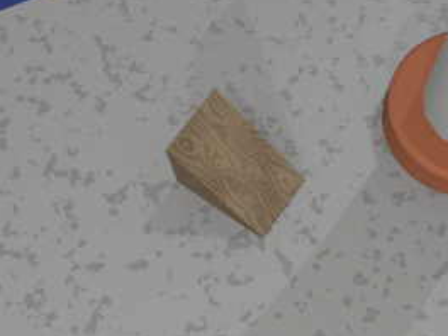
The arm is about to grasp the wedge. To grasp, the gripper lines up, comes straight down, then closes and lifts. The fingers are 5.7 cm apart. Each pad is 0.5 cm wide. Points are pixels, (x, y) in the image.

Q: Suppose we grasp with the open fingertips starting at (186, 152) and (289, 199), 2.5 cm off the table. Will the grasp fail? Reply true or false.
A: true
